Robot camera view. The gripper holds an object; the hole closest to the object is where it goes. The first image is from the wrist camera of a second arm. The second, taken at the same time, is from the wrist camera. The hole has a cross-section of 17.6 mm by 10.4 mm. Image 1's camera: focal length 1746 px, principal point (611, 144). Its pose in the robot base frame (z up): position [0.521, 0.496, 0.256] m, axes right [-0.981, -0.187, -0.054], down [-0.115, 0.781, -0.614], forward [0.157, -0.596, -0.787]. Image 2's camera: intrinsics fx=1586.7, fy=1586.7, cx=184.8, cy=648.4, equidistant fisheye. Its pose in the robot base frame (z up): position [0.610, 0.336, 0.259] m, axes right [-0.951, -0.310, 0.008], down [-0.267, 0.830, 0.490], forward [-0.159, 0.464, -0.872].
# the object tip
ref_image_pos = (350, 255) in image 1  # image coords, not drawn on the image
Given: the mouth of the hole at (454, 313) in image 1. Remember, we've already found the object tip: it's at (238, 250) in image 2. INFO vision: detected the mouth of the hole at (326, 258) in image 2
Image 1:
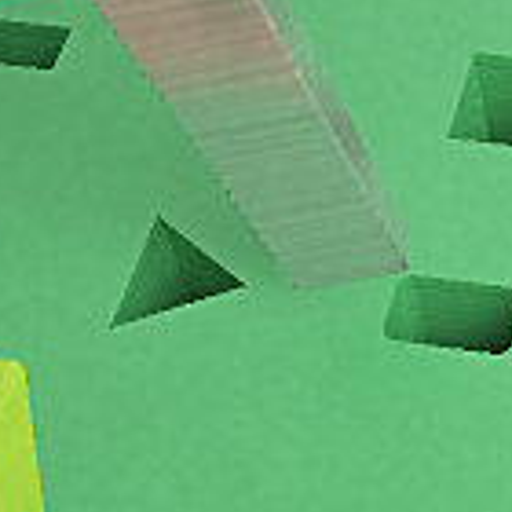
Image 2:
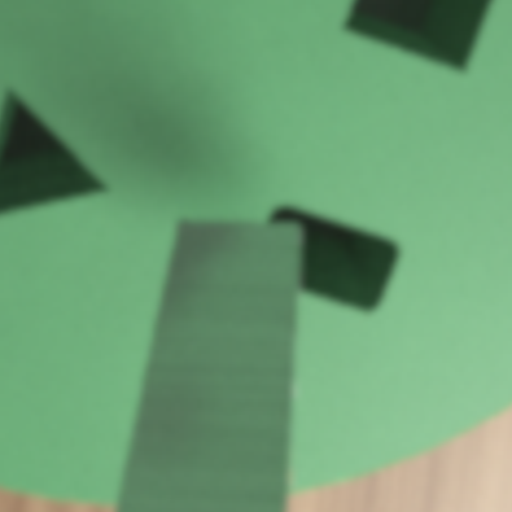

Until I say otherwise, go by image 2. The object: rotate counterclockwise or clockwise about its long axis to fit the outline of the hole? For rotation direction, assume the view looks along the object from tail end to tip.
clockwise

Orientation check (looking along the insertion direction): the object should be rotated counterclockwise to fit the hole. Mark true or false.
False

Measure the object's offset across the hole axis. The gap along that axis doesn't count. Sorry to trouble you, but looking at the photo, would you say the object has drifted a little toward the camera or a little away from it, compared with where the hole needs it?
toward

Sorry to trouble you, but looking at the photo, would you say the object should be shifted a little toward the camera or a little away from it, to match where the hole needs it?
away

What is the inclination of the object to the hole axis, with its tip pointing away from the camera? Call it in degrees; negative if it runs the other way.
-8

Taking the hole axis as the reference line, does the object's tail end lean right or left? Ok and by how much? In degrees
left, 7°

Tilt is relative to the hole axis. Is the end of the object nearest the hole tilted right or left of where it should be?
right

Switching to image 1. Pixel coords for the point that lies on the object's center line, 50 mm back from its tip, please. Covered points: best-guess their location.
(228, 54)

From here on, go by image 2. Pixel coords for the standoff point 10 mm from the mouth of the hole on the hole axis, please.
(334, 280)

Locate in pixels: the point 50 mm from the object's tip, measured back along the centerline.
(210, 469)

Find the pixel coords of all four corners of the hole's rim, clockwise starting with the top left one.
(274, 200), (404, 243), (376, 316), (248, 274)

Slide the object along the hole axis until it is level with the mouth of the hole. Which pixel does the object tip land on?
(235, 228)

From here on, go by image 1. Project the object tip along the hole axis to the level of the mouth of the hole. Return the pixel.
(364, 301)

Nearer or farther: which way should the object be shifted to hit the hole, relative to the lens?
Nearer

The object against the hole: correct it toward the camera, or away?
toward the camera
